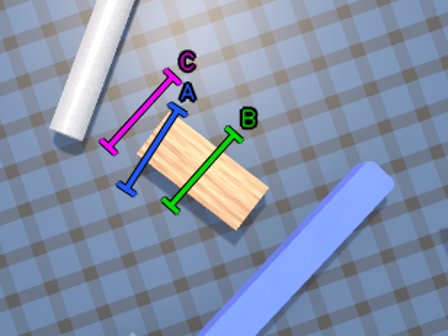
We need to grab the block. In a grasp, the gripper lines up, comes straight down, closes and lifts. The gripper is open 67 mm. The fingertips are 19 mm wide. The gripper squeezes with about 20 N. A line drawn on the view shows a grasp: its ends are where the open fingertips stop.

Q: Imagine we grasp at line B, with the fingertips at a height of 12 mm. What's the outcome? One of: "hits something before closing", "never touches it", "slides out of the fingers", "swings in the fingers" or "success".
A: success
